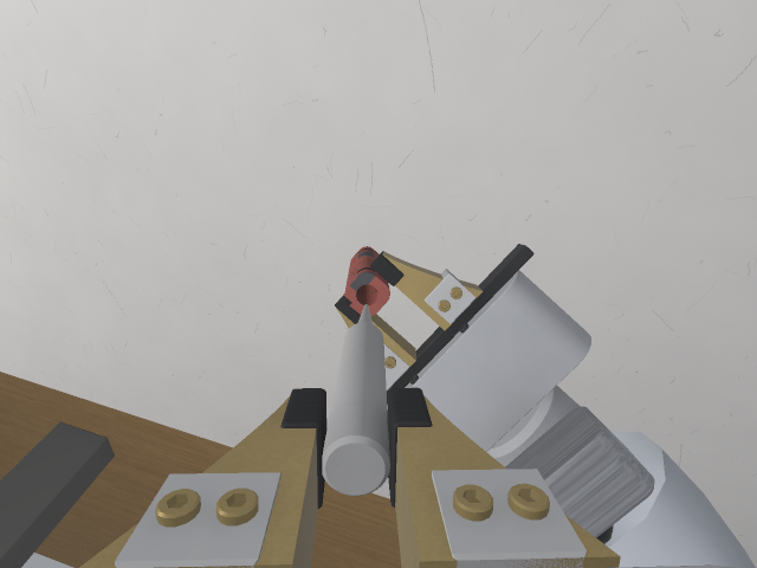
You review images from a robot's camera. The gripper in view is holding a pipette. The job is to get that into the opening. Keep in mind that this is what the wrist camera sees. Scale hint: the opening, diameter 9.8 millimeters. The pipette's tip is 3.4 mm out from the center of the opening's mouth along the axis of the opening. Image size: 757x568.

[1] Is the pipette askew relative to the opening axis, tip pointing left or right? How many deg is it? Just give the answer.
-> 1 degree right
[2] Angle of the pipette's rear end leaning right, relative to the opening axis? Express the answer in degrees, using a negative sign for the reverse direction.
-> -1
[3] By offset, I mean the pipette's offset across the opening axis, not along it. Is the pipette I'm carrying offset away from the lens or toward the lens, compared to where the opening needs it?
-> It's offset away from the lens.
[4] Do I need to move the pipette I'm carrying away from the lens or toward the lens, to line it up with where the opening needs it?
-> I need to move it toward the lens.
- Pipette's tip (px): [366, 305]
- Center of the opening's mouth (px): [367, 295]
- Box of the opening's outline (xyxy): [356, 284, 378, 305]
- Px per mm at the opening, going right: 2.3
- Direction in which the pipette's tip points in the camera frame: [-0.01, -0.24, 0.97]
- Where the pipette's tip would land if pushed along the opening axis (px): [366, 303]
